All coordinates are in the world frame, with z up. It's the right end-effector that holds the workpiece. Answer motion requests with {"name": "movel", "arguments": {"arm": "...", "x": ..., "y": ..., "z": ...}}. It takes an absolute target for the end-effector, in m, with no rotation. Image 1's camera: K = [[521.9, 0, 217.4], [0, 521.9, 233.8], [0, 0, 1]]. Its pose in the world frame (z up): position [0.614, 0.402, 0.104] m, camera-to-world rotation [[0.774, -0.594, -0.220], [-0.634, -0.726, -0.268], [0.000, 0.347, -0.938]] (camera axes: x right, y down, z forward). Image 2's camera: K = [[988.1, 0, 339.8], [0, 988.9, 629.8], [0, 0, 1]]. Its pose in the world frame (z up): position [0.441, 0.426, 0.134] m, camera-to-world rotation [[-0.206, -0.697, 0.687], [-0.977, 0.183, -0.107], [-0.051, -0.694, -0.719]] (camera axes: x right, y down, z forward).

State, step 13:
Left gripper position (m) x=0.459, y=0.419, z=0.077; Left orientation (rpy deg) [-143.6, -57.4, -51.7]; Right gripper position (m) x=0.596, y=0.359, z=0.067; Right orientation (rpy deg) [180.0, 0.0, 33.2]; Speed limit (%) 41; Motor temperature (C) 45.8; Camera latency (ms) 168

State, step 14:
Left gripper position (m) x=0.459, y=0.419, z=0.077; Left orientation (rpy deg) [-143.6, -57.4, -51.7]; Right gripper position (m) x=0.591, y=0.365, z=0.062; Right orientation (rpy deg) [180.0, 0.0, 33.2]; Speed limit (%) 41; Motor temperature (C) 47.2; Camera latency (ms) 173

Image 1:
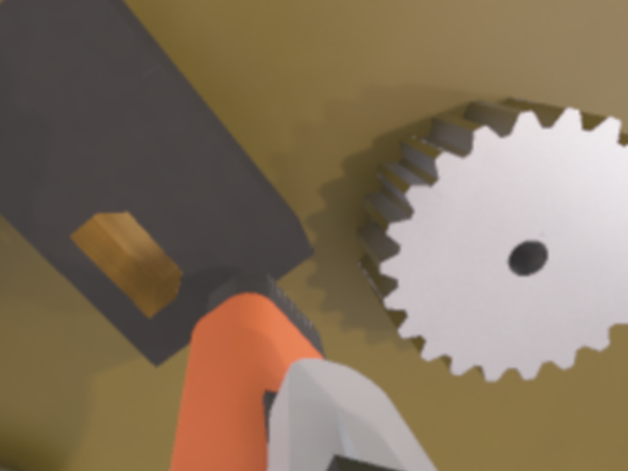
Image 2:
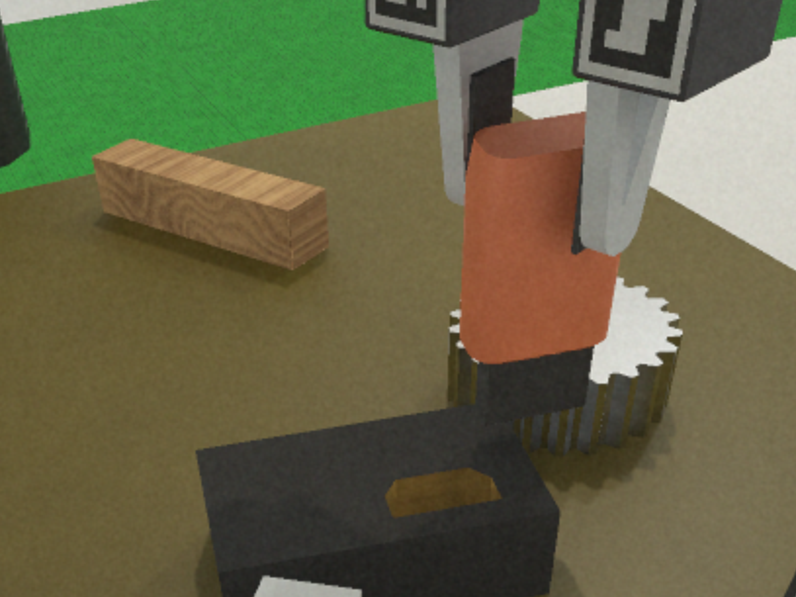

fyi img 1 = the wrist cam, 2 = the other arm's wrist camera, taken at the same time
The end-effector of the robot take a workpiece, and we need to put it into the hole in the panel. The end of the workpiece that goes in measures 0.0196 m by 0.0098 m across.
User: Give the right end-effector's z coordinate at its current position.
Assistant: 0.062 m

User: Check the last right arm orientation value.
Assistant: [180.0, 0.0, 33.2]

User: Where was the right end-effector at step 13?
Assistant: x=0.596, y=0.359, z=0.067
